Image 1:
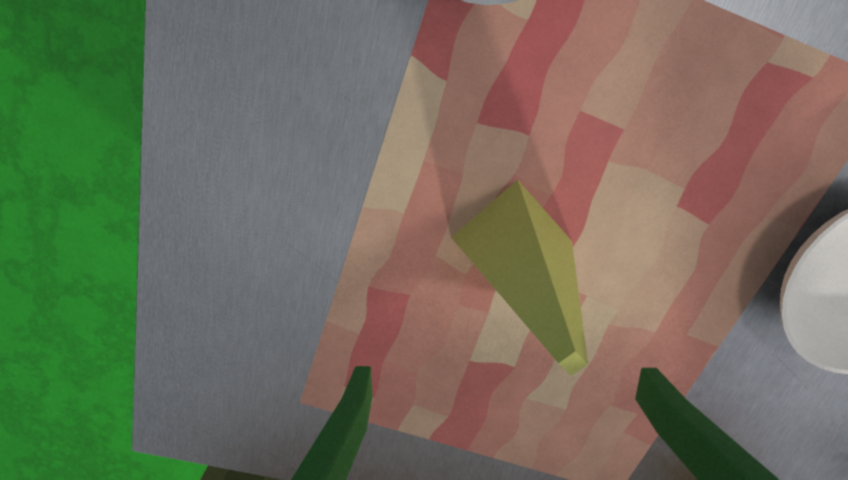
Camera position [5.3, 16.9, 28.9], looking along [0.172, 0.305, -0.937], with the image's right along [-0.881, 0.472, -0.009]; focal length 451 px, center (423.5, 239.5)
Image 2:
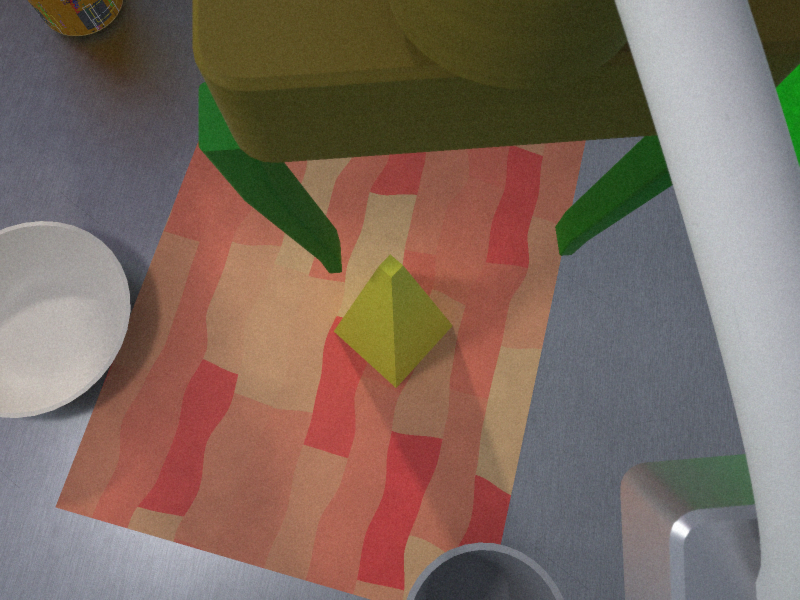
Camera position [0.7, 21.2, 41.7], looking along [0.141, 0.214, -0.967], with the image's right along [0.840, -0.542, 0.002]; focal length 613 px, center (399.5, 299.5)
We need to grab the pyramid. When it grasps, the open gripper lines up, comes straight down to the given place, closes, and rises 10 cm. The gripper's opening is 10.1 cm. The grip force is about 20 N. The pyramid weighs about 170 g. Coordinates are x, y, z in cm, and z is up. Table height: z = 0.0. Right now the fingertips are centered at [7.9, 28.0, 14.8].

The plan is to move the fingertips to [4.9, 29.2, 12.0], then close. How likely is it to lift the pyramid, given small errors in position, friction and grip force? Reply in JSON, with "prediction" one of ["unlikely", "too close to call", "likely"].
{"prediction": "likely"}

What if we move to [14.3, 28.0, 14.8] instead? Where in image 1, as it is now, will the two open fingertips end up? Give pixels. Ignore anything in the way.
[236, 443] and [485, 444]

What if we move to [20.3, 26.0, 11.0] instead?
[144, 400] and [348, 401]

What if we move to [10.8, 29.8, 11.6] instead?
[345, 388] and [561, 390]

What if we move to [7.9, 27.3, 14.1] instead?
[364, 356] and [623, 358]

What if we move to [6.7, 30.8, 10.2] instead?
[432, 353] and [639, 354]

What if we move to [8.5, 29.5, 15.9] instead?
[375, 437] and [649, 439]

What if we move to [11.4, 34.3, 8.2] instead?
[388, 412] and [565, 413]
